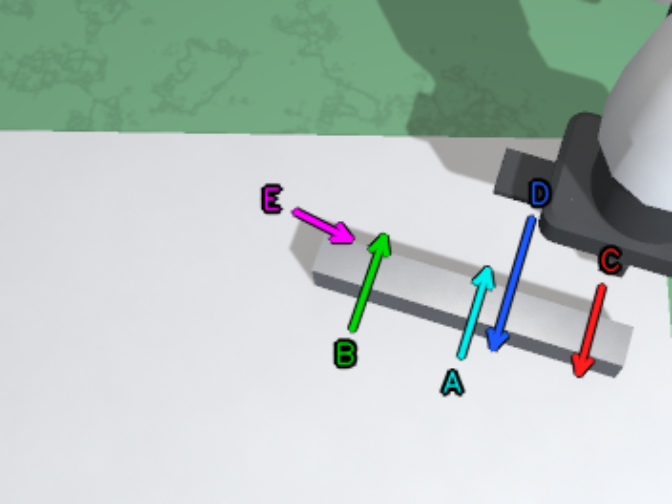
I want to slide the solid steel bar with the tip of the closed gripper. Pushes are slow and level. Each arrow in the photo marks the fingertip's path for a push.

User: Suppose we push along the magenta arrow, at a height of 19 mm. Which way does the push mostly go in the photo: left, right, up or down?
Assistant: right

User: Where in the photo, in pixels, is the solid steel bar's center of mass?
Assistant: (469, 305)

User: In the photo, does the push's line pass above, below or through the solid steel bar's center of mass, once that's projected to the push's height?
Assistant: Through it

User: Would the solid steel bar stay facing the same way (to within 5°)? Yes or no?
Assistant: Yes
